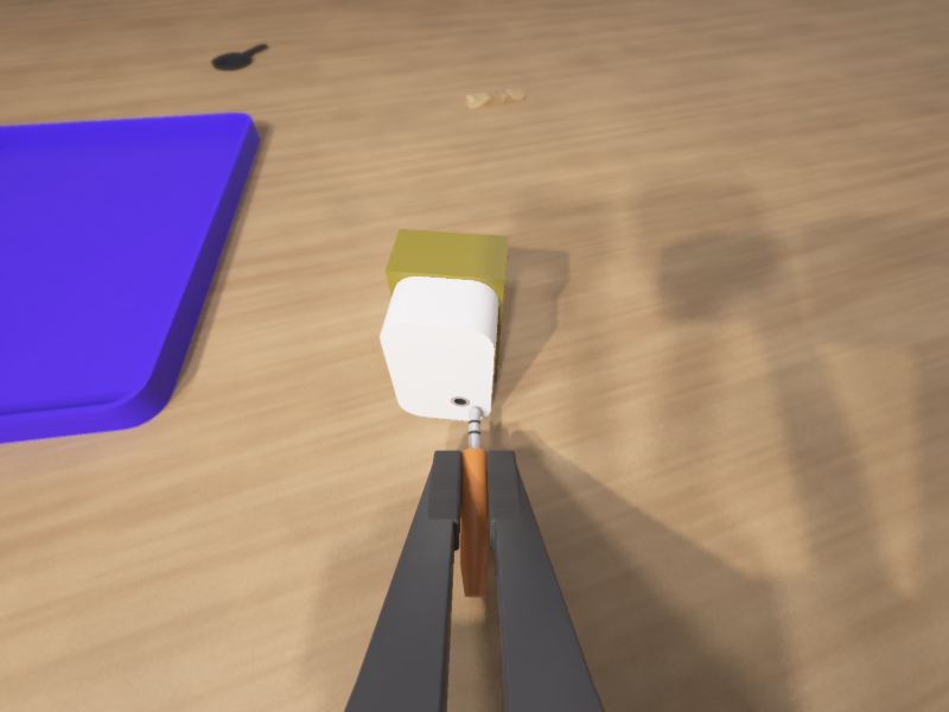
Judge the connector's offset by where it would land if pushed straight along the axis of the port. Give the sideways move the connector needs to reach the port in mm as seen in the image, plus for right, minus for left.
-4.7 mm
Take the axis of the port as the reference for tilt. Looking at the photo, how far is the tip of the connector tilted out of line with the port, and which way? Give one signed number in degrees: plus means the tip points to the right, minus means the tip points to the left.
-6.1°
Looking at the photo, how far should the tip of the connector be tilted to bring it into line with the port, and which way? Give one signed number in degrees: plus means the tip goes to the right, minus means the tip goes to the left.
6.1°
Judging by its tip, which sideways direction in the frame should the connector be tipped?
Right
